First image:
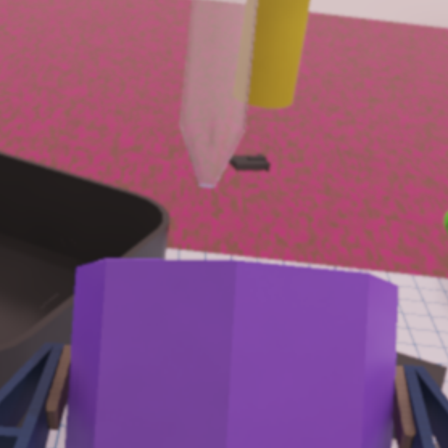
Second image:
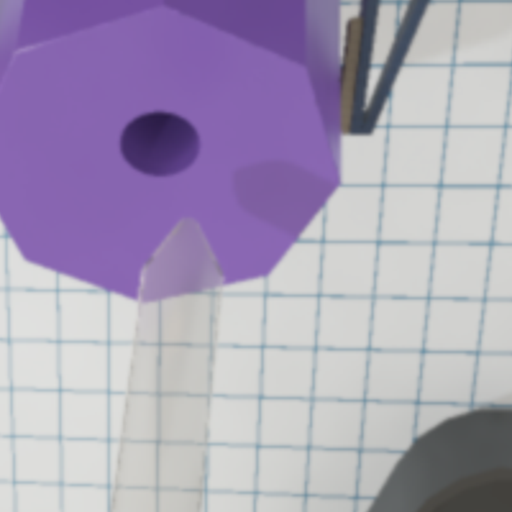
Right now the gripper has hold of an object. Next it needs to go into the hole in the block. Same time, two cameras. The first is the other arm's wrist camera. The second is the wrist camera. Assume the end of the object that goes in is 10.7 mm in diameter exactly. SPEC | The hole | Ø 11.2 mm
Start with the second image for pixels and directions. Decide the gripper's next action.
Swing the object's back end 2 deg right, pivoting on its tip. Shift the object 0.47 cm left and 0.09 cm to the near side. Then push it straight in.
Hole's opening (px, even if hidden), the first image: [230, 273]
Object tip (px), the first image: [206, 185]
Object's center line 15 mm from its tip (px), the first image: [215, 95]
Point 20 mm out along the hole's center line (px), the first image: [237, 149]
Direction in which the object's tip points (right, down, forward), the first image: [-0.10, 0.99, -0.06]
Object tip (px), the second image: [188, 225]
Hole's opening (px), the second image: [159, 144]
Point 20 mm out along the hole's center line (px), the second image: [151, 251]
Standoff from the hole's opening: 1.41 cm
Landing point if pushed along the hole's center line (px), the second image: [193, 151]
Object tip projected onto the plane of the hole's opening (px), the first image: [201, 272]
